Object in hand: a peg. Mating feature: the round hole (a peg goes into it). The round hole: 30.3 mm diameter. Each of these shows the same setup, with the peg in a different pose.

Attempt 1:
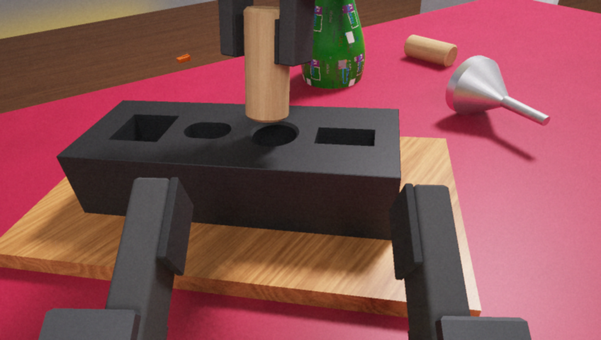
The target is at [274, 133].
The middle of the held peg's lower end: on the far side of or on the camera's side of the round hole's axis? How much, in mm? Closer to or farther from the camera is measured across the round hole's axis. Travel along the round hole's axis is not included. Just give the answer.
Camera's side, 4.8 mm

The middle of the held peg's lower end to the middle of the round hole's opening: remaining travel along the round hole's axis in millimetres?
15.6 mm

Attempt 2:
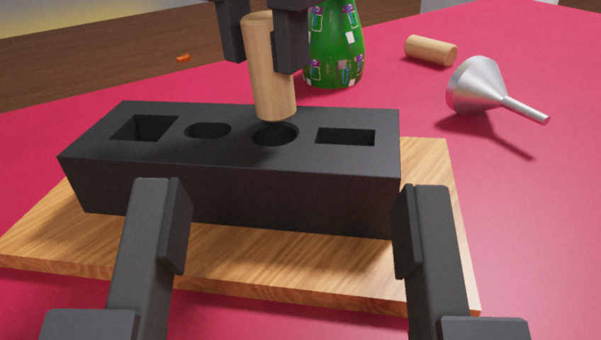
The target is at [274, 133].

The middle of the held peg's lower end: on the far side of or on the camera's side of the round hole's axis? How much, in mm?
Far side, 10.6 mm

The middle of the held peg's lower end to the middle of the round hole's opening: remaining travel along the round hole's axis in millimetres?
8.7 mm

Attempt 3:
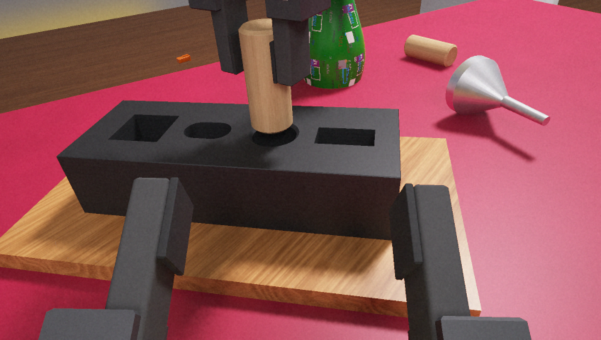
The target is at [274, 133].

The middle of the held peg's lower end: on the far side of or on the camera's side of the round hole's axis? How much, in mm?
Camera's side, 0.7 mm

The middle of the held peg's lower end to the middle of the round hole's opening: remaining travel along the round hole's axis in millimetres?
7.1 mm

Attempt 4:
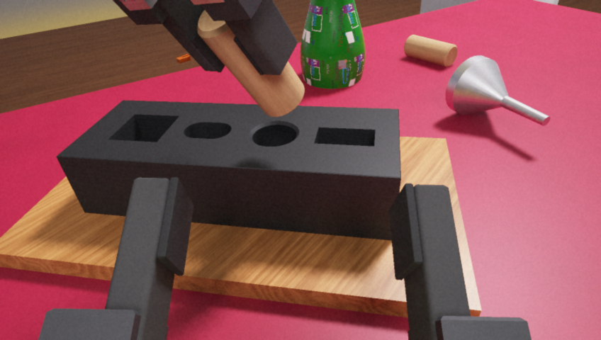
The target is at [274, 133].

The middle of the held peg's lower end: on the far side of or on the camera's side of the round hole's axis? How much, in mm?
Camera's side, 21.2 mm

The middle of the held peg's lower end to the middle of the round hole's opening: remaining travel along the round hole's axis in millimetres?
34.2 mm
